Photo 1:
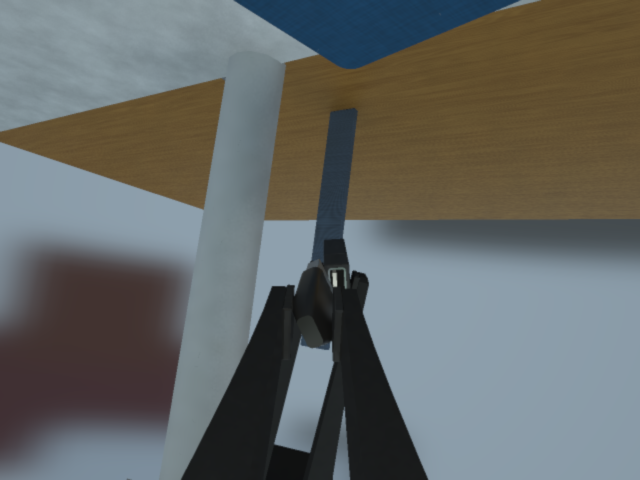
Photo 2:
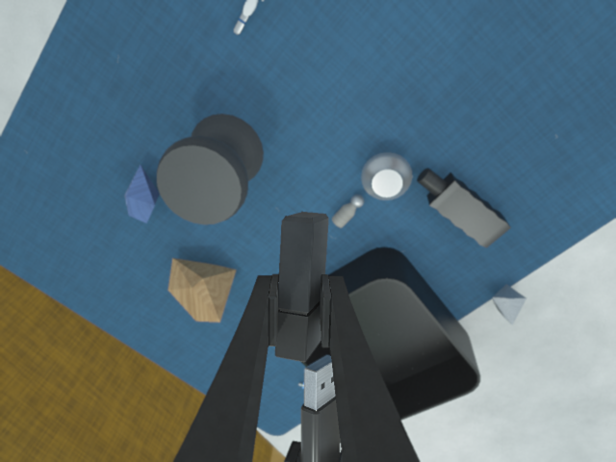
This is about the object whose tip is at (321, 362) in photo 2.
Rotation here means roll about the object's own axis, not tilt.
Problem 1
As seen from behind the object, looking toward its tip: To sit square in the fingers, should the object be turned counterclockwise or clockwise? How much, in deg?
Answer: clockwise, 26 degrees

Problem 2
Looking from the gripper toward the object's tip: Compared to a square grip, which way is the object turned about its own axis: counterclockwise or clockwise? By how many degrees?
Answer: counterclockwise, 26 degrees

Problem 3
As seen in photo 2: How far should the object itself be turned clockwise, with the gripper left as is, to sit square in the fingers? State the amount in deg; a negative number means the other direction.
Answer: -26

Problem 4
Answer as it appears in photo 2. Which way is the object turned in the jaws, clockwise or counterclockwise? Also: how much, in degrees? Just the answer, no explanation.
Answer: clockwise, 26 degrees
